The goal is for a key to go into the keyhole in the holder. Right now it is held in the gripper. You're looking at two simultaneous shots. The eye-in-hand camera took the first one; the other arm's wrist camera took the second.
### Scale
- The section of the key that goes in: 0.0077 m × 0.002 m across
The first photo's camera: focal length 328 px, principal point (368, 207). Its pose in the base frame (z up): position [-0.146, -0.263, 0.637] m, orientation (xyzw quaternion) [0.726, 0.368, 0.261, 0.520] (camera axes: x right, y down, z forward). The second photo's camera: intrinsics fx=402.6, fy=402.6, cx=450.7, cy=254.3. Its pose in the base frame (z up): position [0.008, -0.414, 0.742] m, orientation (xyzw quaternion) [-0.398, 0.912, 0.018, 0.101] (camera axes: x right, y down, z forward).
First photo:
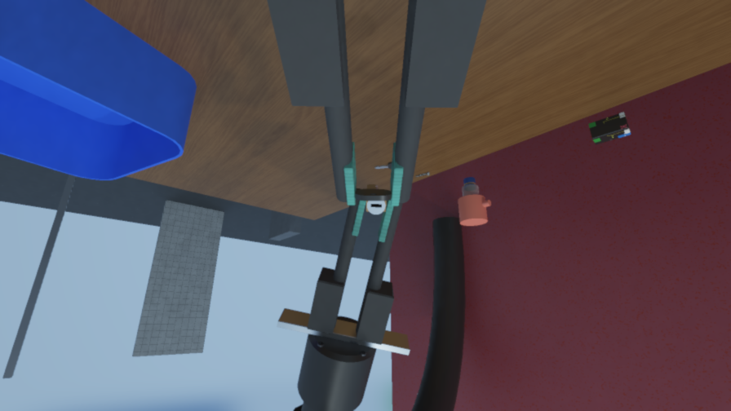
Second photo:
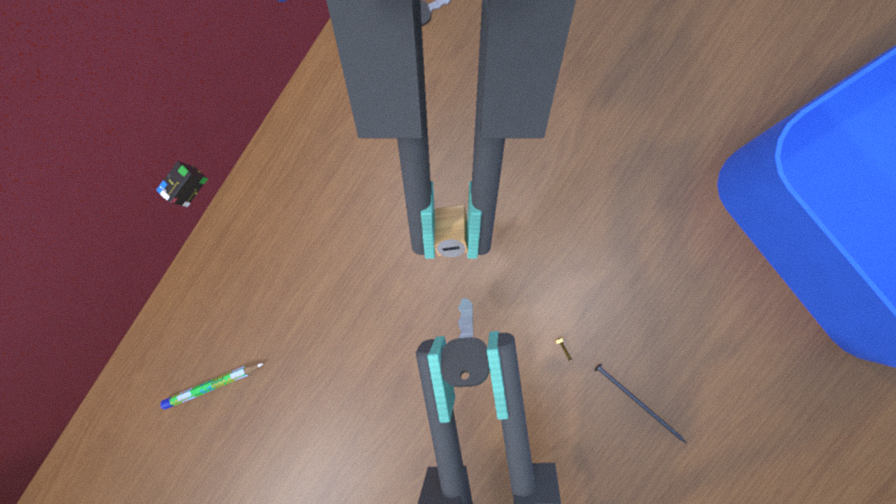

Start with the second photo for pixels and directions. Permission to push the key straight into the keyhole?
No. Move the key 6.2 mm left and 17.3 mm toward the camera. Then slide it straight in.
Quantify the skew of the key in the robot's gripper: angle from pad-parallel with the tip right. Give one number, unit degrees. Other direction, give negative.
1
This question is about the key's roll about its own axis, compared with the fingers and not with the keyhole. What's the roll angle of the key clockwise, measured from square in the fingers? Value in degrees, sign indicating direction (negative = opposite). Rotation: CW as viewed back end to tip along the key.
0
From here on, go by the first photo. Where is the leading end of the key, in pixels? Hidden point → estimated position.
(372, 185)
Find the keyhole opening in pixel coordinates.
(376, 205)
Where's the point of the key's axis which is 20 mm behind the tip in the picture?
(373, 191)
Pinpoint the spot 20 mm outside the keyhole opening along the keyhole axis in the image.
(376, 212)
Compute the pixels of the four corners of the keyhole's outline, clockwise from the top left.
(370, 203), (381, 204), (381, 207), (370, 207)
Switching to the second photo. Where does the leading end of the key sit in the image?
(464, 299)
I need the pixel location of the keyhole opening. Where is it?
(451, 248)
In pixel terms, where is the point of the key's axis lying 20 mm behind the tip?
(464, 338)
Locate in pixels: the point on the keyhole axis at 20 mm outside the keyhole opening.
(451, 284)
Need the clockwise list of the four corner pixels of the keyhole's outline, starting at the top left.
(442, 248), (459, 245), (460, 249), (443, 251)
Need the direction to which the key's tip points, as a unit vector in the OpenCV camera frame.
[0.01, -0.81, 0.59]
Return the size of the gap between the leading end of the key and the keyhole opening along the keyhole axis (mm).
17.6
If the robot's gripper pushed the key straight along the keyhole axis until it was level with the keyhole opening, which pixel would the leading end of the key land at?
(464, 269)
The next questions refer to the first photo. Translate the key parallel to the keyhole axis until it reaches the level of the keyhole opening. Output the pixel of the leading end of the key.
(372, 181)
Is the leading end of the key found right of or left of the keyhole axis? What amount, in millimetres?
2.5 mm left
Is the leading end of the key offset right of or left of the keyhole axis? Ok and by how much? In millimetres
2.5 mm left
